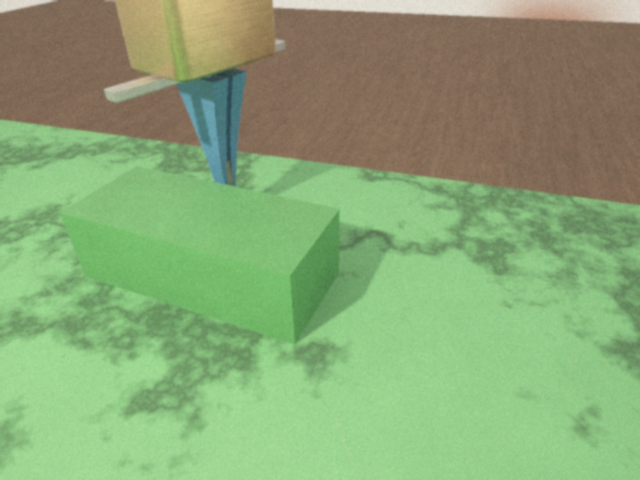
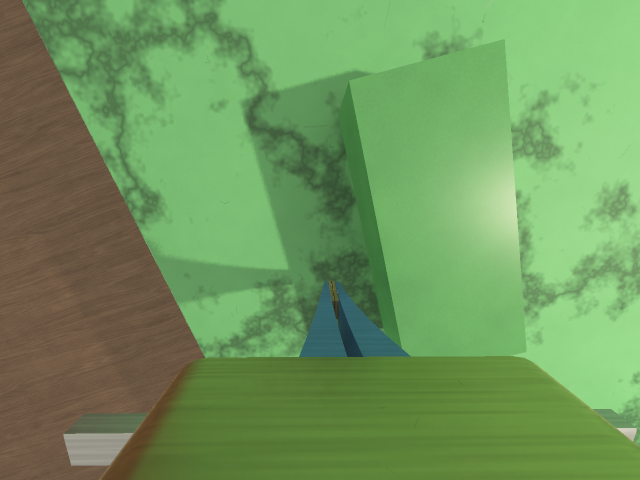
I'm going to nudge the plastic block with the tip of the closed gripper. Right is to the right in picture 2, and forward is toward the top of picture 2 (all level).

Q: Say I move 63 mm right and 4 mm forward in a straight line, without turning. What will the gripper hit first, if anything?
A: The plastic block
